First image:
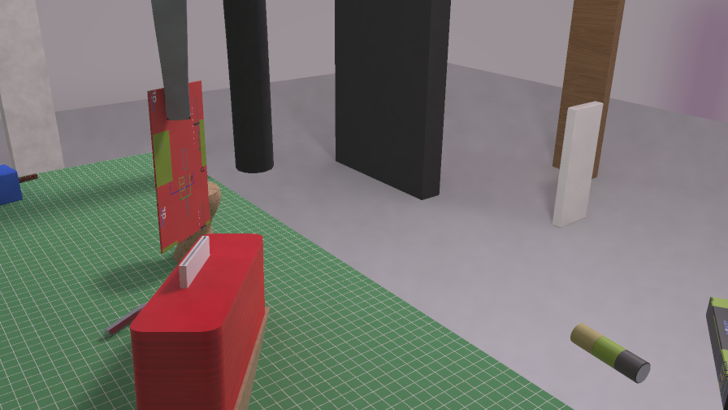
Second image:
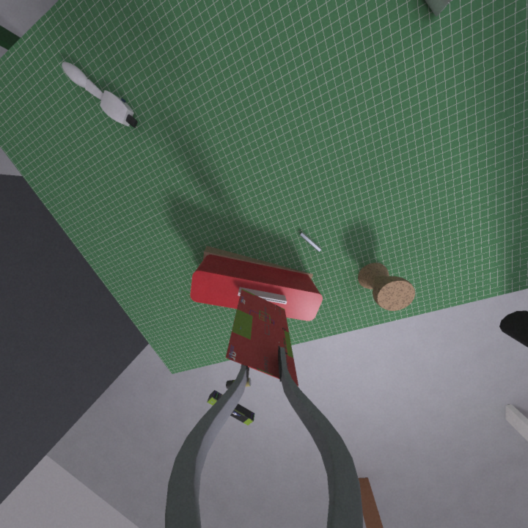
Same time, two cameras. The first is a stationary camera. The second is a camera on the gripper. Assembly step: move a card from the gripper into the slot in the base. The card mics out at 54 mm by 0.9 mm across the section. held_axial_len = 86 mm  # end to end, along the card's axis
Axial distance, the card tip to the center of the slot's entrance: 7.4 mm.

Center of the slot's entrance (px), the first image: (195, 249)
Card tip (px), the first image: (187, 237)
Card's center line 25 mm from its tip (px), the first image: (184, 195)
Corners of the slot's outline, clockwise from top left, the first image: (203, 236), (206, 236), (184, 264), (182, 264)
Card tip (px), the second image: (263, 299)
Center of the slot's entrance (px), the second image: (262, 298)
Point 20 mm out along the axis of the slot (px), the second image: (263, 309)
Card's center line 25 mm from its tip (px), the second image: (263, 313)
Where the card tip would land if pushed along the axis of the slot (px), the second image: (263, 295)
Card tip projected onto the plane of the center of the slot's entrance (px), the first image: (188, 250)

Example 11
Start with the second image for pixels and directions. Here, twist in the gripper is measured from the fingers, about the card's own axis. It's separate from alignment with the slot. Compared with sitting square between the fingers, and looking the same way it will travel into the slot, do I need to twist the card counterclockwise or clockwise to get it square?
counterclockwise

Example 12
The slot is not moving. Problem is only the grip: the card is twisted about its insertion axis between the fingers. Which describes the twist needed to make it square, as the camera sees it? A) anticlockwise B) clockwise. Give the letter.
A

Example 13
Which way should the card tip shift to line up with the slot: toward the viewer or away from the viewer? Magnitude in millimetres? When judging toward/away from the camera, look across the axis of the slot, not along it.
3.8 mm away

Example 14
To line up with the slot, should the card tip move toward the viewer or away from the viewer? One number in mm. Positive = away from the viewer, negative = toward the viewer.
3.8

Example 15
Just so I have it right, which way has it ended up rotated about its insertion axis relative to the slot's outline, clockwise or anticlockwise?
Clockwise

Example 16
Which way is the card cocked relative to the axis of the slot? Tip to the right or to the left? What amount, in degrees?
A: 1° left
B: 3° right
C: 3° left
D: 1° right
B

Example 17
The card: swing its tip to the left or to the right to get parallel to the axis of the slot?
Left
